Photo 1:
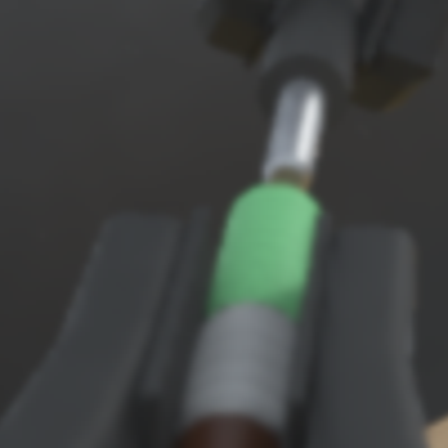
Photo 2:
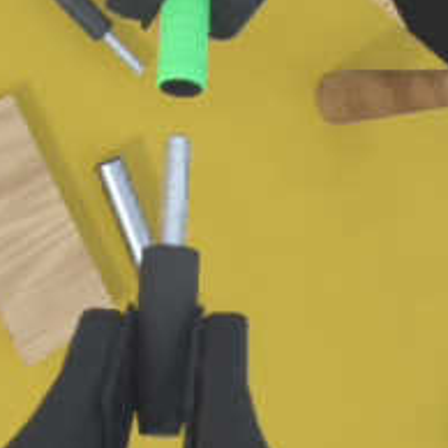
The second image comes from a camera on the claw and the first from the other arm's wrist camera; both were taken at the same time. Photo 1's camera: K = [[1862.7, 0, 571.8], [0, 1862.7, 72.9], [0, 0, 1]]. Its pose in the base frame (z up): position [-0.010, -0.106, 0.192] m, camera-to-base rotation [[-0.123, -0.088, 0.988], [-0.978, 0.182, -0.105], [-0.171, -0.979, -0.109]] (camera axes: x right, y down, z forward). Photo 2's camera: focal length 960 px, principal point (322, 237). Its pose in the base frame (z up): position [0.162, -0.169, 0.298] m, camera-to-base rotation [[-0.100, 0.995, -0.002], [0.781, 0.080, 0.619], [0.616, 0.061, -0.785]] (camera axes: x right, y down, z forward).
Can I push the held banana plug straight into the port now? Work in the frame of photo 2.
Yes. It's lined up and straight, so push it straight in.
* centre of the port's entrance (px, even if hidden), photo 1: (276, 224)
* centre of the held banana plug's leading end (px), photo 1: (286, 179)
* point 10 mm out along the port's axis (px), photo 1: (287, 171)
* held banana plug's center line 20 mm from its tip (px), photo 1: (305, 88)
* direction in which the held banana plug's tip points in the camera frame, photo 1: [0.05, 0.38, -0.92]
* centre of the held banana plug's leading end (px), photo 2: (177, 137)
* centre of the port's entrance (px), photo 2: (180, 88)
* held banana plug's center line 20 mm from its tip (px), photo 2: (169, 265)
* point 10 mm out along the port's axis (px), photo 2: (177, 148)
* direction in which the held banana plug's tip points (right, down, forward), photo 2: [0.01, -0.96, 0.29]
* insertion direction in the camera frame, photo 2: [0.01, -0.96, 0.29]
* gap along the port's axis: 0.82 cm
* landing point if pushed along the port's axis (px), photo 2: (180, 87)
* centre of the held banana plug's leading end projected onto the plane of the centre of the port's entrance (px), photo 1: (277, 223)
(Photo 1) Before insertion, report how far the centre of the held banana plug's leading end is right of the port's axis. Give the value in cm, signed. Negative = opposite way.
0.00
